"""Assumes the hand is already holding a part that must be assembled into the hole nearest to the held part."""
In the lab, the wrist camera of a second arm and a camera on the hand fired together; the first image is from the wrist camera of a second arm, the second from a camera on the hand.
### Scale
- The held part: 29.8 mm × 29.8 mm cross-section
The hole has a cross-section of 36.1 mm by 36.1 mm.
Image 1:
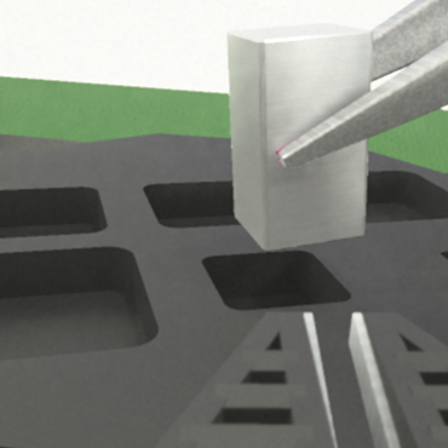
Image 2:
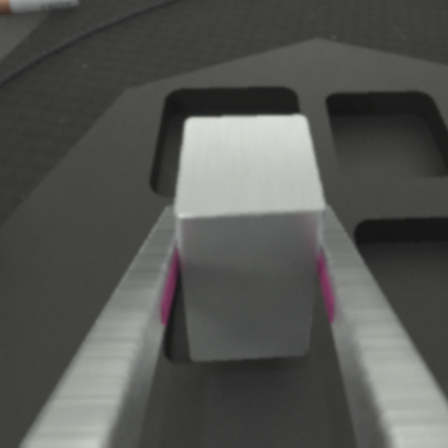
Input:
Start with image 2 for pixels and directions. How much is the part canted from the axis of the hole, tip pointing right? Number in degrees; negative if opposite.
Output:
-1.0

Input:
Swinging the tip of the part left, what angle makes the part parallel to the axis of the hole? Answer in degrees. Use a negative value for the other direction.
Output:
-1.0

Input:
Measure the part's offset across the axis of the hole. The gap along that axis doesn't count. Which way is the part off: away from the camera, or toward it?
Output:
toward

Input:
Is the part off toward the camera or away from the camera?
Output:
toward the camera

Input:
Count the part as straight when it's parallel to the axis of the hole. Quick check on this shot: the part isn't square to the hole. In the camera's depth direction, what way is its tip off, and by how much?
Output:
Toward the camera, 5.1°

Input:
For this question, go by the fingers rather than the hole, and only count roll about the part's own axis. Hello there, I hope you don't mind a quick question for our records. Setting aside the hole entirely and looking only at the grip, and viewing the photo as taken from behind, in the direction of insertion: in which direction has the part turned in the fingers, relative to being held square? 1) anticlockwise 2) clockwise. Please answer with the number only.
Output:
1

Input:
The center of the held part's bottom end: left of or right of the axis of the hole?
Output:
right

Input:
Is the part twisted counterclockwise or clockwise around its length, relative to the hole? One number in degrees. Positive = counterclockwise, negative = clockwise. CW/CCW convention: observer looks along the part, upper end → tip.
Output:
0.9
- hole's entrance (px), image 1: (273, 277)
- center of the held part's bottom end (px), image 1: (296, 225)
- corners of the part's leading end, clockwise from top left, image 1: (233, 216), (323, 202), (366, 236), (264, 252)
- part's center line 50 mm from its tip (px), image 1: (296, 45)
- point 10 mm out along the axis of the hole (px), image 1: (275, 245)
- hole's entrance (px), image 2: (228, 296)
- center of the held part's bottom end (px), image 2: (248, 301)
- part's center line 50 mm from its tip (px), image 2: (248, 170)
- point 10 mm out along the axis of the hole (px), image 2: (226, 279)
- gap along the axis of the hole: 13 mm
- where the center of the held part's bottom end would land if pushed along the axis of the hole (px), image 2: (248, 324)
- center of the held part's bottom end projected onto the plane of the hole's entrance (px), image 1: (292, 266)

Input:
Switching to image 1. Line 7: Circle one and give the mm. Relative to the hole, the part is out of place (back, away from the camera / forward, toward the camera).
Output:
Back, away from the camera, 9 mm

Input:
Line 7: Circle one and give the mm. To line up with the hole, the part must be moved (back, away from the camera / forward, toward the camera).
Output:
Forward, toward the camera, 9 mm
